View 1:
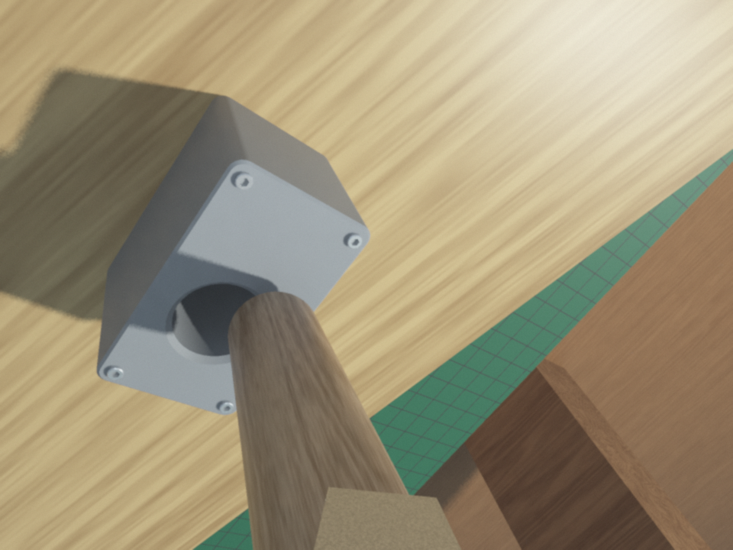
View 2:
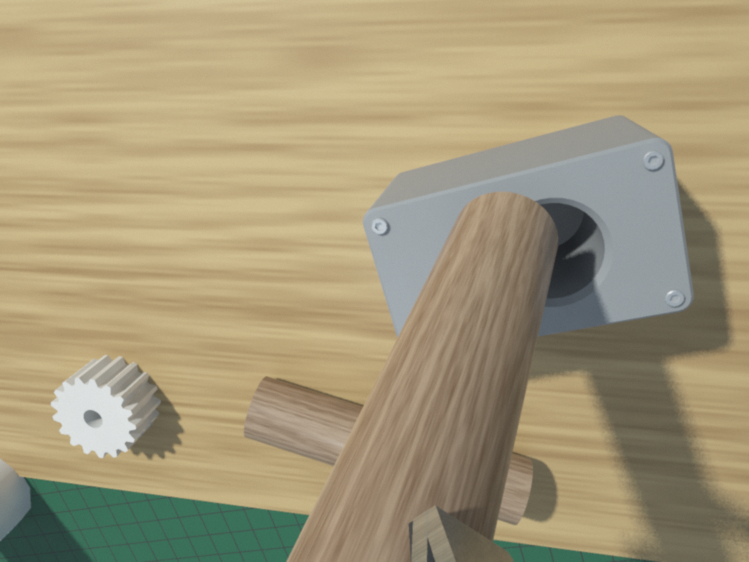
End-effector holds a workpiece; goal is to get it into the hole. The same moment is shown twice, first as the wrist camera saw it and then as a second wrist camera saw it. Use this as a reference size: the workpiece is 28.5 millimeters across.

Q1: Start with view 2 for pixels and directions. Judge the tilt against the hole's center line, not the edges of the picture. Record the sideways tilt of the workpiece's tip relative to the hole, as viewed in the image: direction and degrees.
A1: Right, 12°

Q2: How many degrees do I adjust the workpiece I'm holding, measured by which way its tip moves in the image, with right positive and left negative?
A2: -12°

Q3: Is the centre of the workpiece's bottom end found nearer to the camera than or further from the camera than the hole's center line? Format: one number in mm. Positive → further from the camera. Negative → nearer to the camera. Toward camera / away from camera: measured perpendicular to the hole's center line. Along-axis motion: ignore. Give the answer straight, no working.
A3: -10.4

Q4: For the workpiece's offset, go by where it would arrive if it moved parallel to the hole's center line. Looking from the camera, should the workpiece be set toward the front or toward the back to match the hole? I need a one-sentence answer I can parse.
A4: It should be set toward the back.

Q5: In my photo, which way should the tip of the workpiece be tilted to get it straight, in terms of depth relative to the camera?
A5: Away from the camera

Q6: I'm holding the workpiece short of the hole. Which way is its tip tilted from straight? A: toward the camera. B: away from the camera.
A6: A

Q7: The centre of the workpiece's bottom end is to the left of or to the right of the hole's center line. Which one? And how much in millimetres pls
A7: Left, 12.4 mm

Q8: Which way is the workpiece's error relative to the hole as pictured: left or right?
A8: Left
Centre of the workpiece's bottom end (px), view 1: [274, 334]
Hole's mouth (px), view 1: [219, 325]
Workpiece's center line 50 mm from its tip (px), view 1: [298, 413]
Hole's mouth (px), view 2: [552, 254]
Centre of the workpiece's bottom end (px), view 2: [504, 238]
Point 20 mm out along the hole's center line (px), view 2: [557, 277]
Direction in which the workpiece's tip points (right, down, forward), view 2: [0.35, -0.55, 0.76]
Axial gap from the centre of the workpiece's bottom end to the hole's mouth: 12.0 mm
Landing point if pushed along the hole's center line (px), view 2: [504, 226]
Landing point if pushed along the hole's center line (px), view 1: [268, 311]

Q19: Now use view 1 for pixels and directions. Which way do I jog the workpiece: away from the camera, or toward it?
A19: away

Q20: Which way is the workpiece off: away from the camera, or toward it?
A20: toward
